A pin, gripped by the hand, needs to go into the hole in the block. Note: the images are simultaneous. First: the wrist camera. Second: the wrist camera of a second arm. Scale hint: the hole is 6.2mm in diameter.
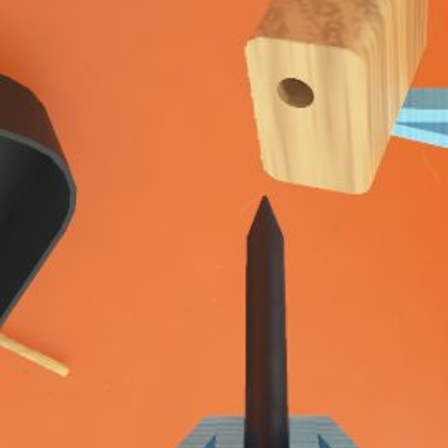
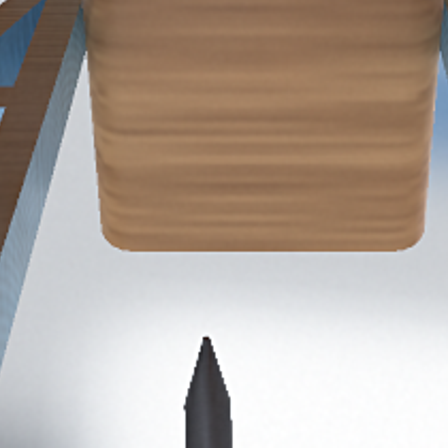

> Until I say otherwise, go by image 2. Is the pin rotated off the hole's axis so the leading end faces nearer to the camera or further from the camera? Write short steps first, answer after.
Leading end at (206, 337)
10 mm back along its center line: (208, 420)
If it were straight, that would be at (208, 396)
The difference has a component of 27.2 px nearer to the camera
At about 7.91 px/mm, that's 27.2 / 7.91 = 3.4 mm
Its rear end leans asin(3.4 / 10) = 20° that way, so its leading end points further from the camera
=> further
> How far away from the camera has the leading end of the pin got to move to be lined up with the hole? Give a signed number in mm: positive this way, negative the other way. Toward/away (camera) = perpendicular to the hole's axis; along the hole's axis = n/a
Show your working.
Image 2: leading end at (206, 337), hole at (209, 163)
Image 1: leading end at (264, 197), hole at (295, 93)
Let g be the gap along the axis, d the offset away from image 2's camera, and s the offset to the right in image 2
s ≈ -0.8 mm
In image 2 it looks 18.5 mm out along the axis: 0.71 g - 0.71 d = 18.5
In image 1 it looks 15.3 mm out along the axis: 0.72 g + 0.25 d + 0.65 s = 15.3
Solving: g = 23.0 mm, d = -3.0 mm
=> 3.0
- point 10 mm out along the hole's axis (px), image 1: (274, 136)
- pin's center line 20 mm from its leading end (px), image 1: (265, 309)
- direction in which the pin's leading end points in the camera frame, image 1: [0.00, -0.77, 0.63]
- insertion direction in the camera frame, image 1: [0.34, -0.75, 0.57]
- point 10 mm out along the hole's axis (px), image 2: (211, 231)
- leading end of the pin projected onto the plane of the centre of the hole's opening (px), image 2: (201, 186)
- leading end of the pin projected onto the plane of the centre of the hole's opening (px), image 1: (314, 92)
